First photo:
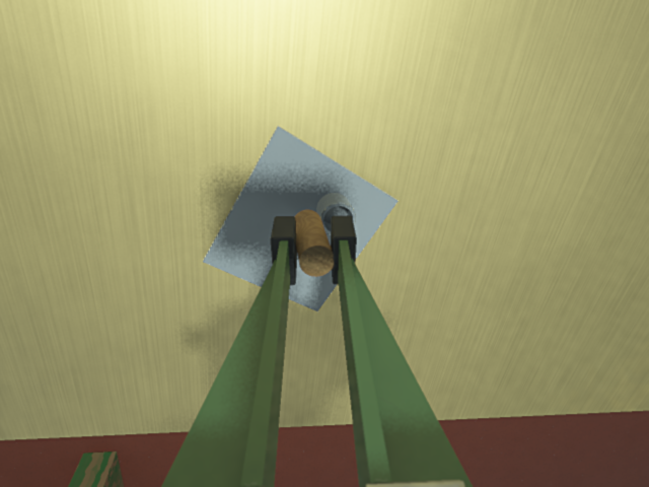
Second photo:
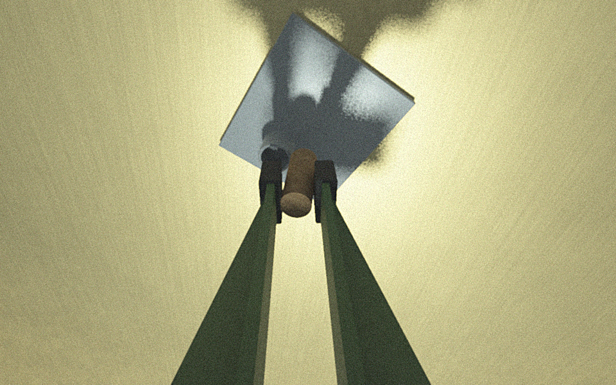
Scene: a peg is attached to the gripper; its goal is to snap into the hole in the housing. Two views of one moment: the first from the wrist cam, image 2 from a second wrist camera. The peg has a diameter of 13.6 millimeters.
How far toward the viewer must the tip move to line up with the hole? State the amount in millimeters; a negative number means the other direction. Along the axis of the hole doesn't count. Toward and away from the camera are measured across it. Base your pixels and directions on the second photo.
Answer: -3.9
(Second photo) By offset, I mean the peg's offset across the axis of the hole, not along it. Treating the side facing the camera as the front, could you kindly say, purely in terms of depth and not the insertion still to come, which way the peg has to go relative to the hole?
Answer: Toward the back
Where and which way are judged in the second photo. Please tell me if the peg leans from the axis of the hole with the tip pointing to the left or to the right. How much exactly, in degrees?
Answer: 0°
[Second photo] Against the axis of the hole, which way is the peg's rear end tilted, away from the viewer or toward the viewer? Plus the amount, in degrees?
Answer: 0°
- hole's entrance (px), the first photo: (338, 220)
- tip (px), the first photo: (307, 223)
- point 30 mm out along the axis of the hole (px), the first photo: (351, 248)
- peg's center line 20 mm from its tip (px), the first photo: (311, 241)
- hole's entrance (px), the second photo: (274, 158)
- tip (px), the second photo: (303, 160)
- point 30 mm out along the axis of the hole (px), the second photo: (263, 193)
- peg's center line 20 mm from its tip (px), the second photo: (299, 182)
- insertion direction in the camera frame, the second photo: [0.08, -0.59, 0.80]
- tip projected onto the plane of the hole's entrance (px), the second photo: (303, 159)
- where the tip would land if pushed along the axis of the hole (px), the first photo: (307, 222)
